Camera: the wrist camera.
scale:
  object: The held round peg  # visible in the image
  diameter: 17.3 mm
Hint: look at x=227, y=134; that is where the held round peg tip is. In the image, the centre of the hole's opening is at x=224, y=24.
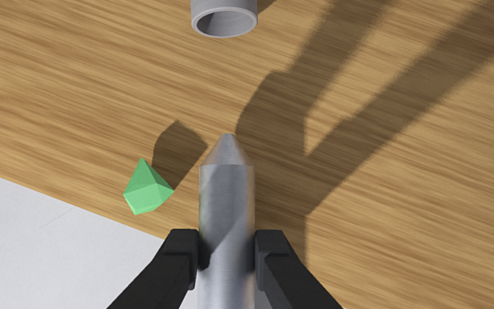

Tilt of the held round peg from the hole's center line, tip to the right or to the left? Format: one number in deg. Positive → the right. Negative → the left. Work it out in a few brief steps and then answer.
Tip at x=227, y=134
50 mm back along its center line: x=226, y=298
If it were straight, that would be at x=236, y=298
The difference has a component of 10.0 px to the left
At about 3.31 px/mm, that's 10.0 / 3.31 = 3.0 mm
Its back end leans asin(3.0 / 50) = 3° that way, so its tip points to the right
Answer: +3
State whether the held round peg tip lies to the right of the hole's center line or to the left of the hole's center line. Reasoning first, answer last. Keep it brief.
Tip at x=227, y=134, hole at x=224, y=24
Gap along the axis ≈ 35.4 mm
Pushed straight in, it lands at x=221, y=24
Its miss has a component of 2.9 px to the left
Scale that way ≈ 3.14 px/mm
Offset = 2.9 / 3.14 = 0.9 mm
Answer: left
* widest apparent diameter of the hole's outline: 56 px
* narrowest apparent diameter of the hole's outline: 25 px
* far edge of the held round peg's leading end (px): x=227, y=135
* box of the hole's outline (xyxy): [196, 10, 252, 36]
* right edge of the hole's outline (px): x=252, y=22
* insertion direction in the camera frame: [-0.05, -1.00, 0.08]
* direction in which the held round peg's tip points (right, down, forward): [0.01, -1.00, 0.09]
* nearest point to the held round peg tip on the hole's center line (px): x=230, y=134
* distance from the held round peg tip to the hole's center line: 0.9 mm
